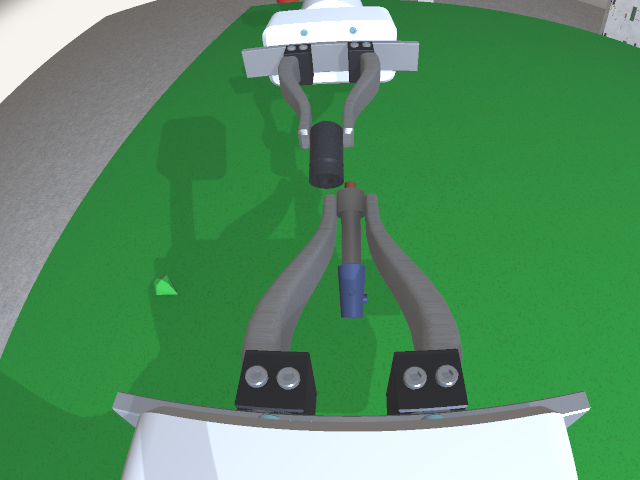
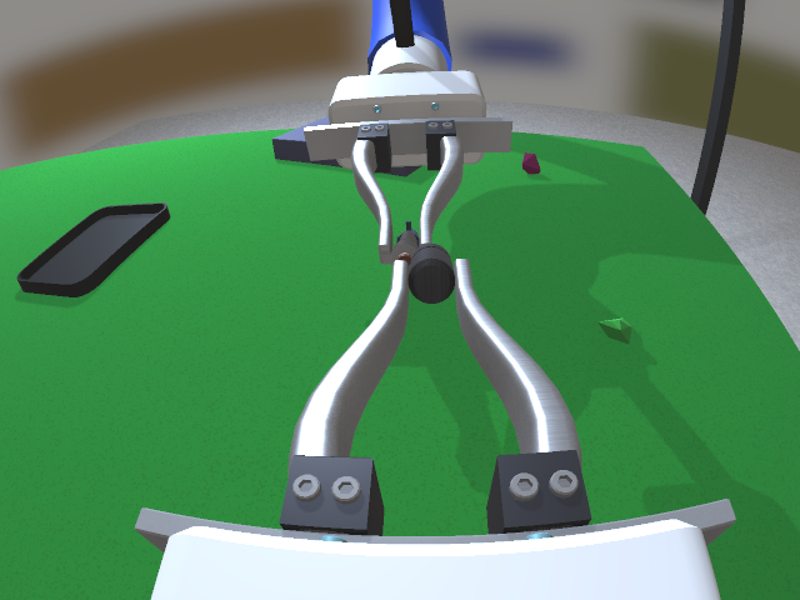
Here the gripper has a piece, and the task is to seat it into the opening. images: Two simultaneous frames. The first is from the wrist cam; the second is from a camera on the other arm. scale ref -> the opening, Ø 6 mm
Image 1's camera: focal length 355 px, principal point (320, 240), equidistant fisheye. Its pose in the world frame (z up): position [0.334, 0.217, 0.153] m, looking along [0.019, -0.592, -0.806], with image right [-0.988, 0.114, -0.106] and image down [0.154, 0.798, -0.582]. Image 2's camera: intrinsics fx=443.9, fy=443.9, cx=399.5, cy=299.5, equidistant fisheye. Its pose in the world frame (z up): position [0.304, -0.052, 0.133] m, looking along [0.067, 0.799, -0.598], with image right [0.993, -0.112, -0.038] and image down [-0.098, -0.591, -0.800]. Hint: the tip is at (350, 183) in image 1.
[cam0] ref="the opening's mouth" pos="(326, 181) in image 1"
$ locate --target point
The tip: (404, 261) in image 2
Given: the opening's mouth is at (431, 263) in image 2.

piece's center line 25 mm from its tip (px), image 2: (407, 249)
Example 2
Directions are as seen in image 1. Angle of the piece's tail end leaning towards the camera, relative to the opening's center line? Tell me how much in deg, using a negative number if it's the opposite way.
0.0
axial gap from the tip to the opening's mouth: 2 mm
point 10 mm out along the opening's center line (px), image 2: (431, 257)
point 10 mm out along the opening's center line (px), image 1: (326, 201)
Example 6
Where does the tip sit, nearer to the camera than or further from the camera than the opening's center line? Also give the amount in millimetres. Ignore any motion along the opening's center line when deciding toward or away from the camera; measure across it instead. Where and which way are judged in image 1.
1 mm nearer
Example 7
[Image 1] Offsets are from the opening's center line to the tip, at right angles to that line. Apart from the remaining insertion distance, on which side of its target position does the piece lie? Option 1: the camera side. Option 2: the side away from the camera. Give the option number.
1
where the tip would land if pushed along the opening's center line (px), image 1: (350, 180)
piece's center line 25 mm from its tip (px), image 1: (351, 235)
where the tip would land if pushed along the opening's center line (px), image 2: (404, 262)
